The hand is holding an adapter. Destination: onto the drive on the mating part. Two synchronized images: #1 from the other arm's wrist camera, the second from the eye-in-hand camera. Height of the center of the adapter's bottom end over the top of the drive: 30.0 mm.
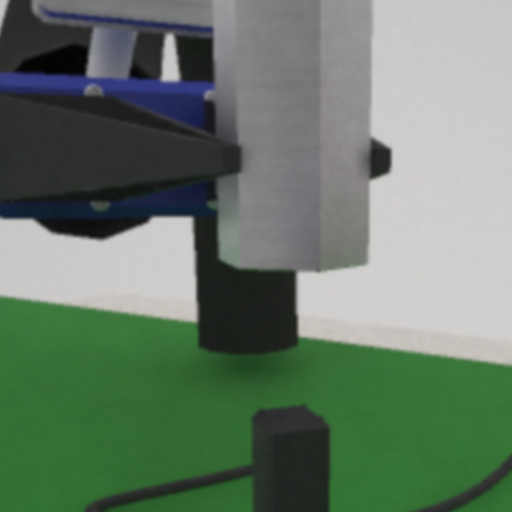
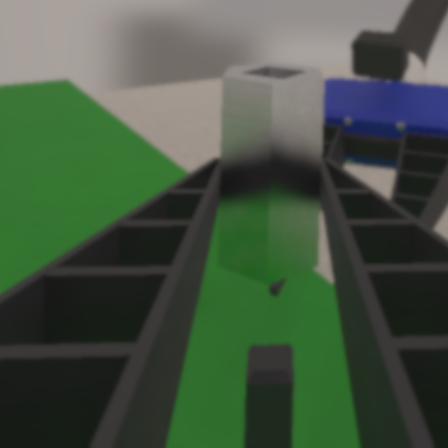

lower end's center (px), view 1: (293, 262)
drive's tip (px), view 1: (290, 412)
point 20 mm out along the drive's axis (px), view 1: (289, 314)
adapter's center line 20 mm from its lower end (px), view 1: (292, 156)
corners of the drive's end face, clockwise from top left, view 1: (256, 408), (305, 403), (324, 416), (274, 422)
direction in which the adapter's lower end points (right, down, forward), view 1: [-0.02, 0.97, 0.26]
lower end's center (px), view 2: (269, 250)
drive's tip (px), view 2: (270, 356)
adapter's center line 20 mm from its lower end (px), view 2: (271, 176)
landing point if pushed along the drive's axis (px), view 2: (266, 359)
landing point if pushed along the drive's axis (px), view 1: (294, 410)
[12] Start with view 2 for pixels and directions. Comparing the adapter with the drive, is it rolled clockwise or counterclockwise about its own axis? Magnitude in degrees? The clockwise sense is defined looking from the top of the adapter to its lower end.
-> 31.5° clockwise
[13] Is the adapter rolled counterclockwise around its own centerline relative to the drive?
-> no
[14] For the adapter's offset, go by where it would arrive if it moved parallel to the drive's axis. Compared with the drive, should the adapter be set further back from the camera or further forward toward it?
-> Further back
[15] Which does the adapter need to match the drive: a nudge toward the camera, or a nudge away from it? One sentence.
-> It needs a nudge away from the camera.
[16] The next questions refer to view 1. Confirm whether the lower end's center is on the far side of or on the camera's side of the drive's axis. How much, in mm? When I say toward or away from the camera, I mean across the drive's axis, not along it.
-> 1.3 mm to the far side
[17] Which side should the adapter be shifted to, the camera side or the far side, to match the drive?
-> The camera side, 1.3 mm.
